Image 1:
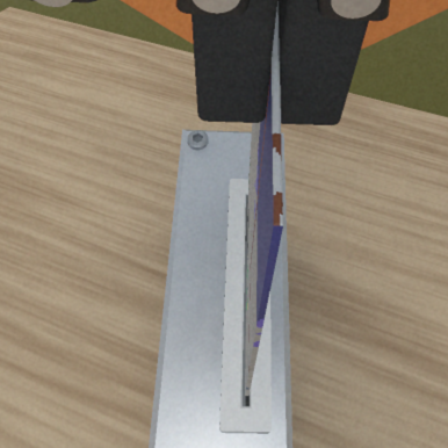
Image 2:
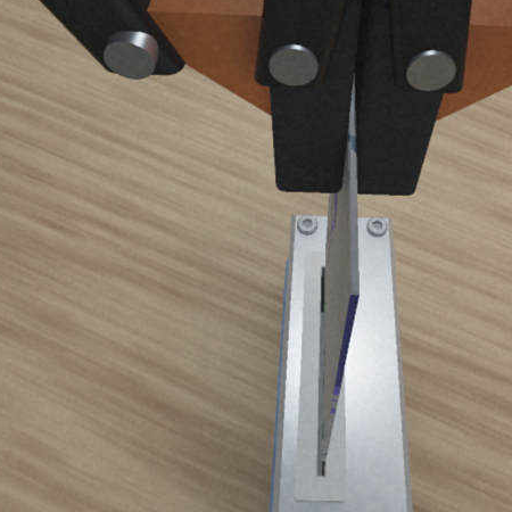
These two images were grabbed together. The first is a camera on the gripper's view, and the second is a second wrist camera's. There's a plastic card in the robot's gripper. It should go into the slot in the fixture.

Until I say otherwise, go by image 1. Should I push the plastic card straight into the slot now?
Yes. It's lined up and straight, so push it straight in.

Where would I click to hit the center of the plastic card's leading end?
(248, 272)

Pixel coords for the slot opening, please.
(247, 288)

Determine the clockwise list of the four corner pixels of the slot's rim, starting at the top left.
(246, 195), (252, 195), (250, 404), (241, 404)

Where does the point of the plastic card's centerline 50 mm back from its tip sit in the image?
(259, 167)

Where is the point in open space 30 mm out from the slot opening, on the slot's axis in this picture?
(253, 242)

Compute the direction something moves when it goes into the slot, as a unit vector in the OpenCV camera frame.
[-0.05, 0.61, 0.79]

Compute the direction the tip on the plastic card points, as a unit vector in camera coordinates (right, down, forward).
[-0.04, 0.61, 0.79]

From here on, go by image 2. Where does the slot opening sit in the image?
(322, 358)

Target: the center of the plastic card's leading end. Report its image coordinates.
(325, 339)

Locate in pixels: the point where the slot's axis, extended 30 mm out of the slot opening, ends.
(326, 314)

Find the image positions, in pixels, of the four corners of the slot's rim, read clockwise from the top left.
(321, 267), (327, 267), (325, 474), (316, 473)

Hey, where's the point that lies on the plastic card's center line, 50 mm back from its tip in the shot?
(336, 237)

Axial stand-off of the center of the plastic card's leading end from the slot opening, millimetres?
13.0 mm

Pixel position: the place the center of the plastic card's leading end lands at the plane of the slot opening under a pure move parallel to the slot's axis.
(324, 357)

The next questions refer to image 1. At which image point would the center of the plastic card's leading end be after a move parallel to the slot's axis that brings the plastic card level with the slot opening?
(246, 289)

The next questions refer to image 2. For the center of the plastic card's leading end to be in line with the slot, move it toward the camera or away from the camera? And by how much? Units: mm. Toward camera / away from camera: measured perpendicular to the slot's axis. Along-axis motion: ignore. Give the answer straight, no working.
toward, 0.4 mm
